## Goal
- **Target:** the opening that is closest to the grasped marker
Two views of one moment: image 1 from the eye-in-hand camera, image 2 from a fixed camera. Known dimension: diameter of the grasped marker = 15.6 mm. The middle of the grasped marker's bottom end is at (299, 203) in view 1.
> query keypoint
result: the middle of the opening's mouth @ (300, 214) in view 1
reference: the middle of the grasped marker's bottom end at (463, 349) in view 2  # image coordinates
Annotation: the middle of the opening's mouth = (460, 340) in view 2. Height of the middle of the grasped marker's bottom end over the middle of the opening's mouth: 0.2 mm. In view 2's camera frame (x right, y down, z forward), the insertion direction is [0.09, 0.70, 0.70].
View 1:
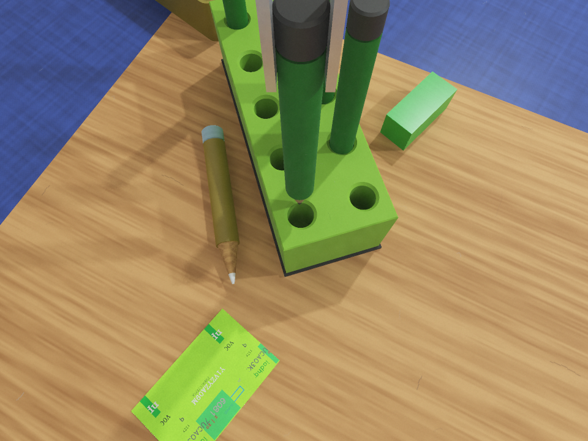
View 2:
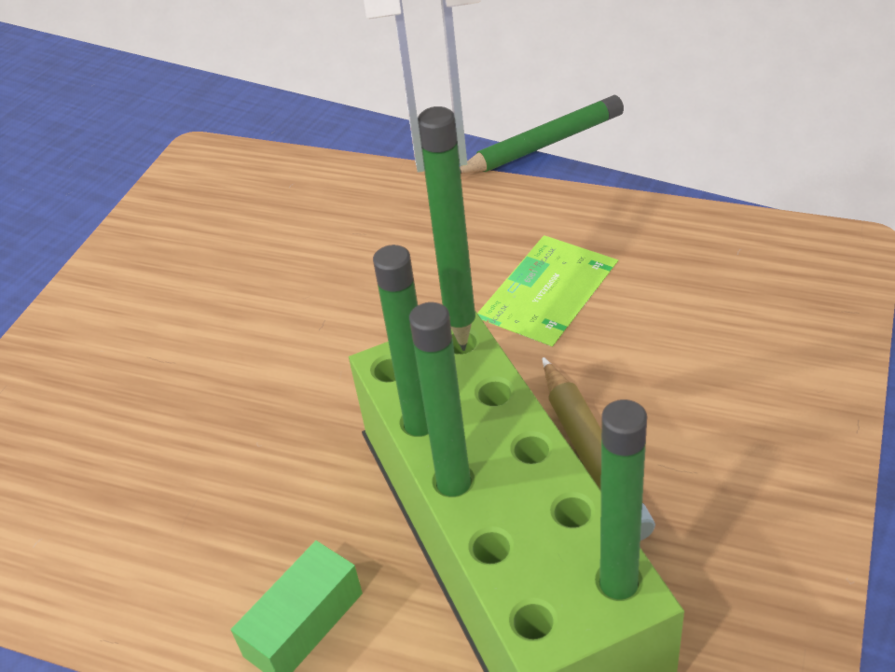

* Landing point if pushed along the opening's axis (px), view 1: (299, 203)
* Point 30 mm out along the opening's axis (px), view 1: (300, 194)
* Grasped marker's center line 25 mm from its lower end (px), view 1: (299, 185)
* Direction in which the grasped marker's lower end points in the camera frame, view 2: [0.09, 0.70, 0.70]
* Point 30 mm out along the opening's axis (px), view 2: (455, 298)
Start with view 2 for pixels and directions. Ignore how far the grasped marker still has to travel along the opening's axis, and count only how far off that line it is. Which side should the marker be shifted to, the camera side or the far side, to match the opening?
The far side, 7.0 mm.
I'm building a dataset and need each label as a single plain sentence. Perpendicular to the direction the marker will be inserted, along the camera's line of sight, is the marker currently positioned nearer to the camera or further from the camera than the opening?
It is positioned nearer to the camera.
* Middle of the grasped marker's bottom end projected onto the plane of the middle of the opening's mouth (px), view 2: (463, 350)
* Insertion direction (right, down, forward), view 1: [0.00, 0.34, 0.94]
